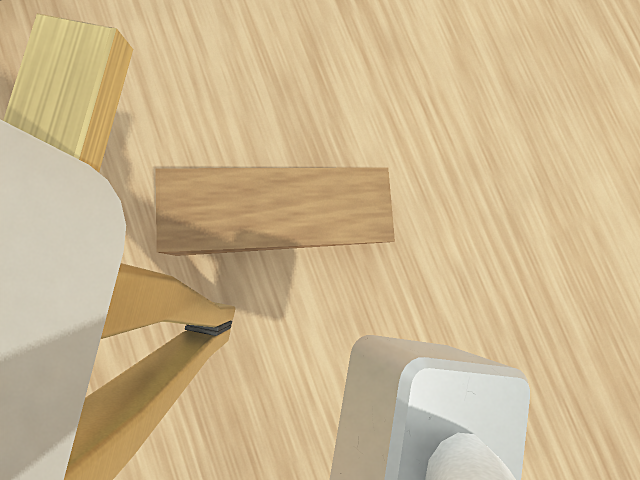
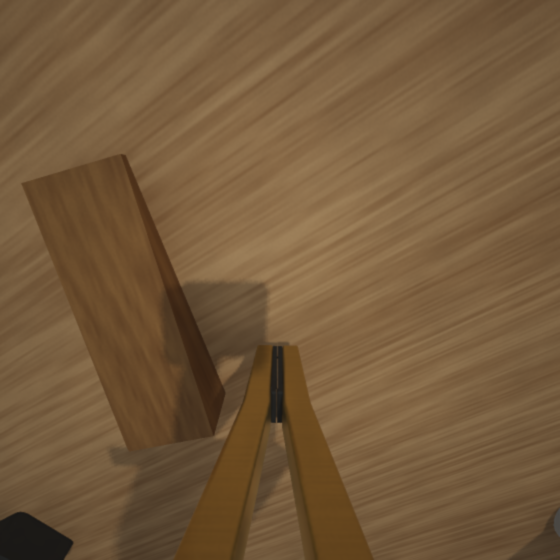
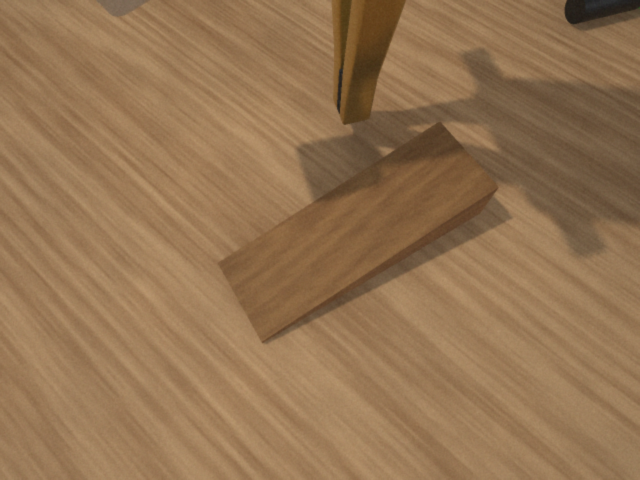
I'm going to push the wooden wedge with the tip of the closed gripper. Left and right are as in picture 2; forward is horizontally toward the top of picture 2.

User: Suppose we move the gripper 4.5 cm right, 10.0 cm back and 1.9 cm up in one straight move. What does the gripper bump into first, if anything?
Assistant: Nothing

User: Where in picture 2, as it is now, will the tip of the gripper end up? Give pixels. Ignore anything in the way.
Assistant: [367, 546]

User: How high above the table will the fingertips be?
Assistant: 3.1 cm

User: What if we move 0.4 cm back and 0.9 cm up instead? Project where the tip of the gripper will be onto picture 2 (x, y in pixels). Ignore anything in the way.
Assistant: [277, 381]
